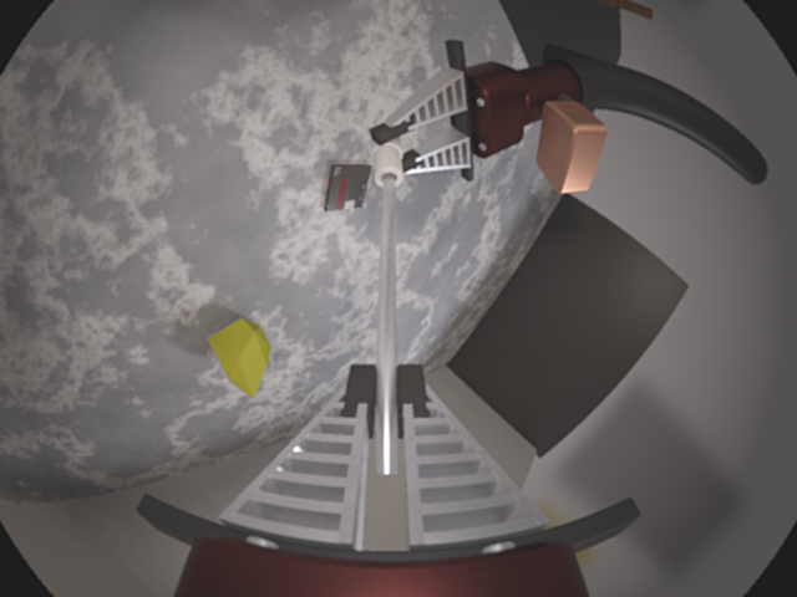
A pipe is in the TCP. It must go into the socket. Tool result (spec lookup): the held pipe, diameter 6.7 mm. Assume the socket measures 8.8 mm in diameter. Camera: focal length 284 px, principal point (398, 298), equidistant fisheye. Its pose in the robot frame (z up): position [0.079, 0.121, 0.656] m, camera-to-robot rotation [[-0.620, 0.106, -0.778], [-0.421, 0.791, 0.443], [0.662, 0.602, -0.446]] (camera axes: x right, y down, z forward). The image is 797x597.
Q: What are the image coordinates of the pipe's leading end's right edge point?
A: (395, 182)
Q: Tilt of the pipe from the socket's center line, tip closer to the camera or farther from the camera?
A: farther
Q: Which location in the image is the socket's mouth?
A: (389, 178)
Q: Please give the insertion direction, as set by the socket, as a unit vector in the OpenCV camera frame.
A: [-0.08, -0.90, 0.43]
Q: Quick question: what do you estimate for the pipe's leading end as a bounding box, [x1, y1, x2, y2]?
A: [382, 178, 395, 188]
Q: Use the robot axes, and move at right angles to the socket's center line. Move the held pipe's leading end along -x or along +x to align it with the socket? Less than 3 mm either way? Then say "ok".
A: ok
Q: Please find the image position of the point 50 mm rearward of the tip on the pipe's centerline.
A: (387, 254)
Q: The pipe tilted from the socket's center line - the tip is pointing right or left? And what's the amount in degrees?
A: right, 3.8°
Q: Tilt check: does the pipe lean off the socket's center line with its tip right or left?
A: right
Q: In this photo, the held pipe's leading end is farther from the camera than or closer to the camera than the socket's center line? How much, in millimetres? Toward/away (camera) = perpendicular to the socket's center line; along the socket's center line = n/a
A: farther, 2.2 mm
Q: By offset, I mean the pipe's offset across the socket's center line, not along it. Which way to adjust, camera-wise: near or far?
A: Near.
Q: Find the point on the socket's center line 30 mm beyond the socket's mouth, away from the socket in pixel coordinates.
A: (393, 219)
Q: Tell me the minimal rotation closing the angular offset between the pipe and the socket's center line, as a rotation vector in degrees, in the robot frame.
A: [-1, -5, 4]
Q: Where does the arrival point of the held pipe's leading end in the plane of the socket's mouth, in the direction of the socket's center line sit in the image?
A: (389, 181)
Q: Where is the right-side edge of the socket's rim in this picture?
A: (397, 177)
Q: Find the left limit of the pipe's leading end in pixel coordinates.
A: (382, 183)
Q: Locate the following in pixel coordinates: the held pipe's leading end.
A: (389, 183)
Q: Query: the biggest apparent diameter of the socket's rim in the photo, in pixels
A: 16 px
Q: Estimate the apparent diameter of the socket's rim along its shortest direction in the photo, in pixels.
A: 12 px
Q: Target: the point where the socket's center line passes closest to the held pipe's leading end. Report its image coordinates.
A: (389, 180)
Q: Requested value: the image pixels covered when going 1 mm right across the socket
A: 1.9
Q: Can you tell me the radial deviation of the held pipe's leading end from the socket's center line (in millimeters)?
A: 2.2 mm
